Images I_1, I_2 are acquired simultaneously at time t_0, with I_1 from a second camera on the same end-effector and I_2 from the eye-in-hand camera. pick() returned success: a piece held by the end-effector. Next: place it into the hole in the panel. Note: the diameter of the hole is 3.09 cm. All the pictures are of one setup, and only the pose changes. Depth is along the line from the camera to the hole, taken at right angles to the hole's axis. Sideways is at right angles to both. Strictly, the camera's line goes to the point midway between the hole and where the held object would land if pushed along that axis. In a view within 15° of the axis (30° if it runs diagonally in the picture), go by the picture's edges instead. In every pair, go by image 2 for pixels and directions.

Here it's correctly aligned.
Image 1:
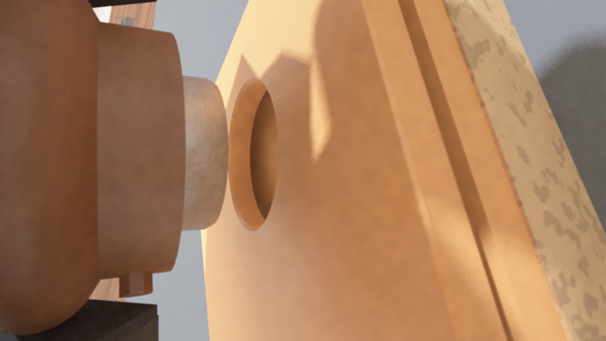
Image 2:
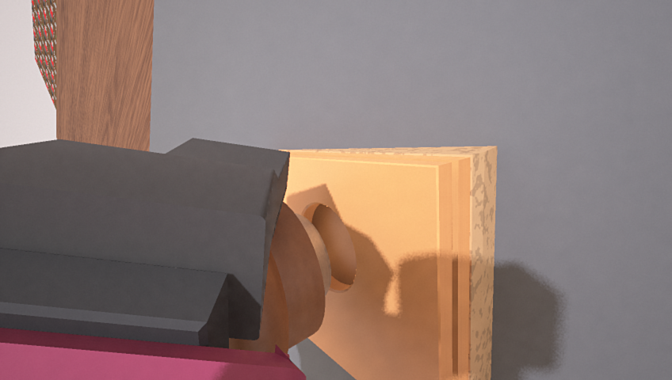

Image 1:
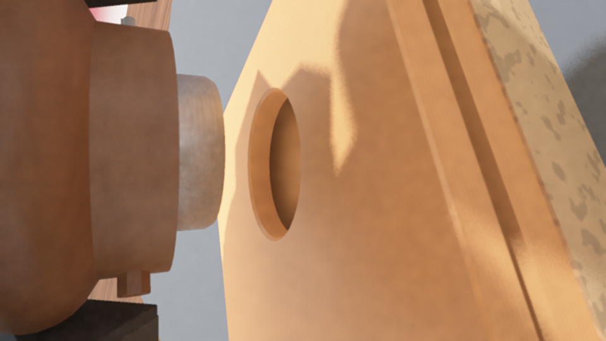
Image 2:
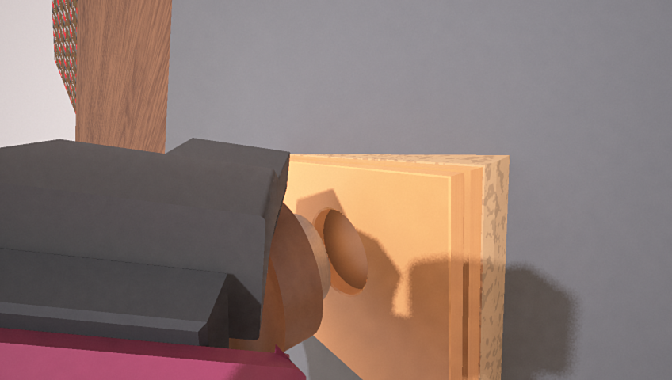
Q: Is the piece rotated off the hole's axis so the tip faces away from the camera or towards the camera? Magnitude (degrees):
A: 0.0 deg
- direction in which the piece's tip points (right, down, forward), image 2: [0.79, -0.19, 0.58]
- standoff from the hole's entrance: 13 mm
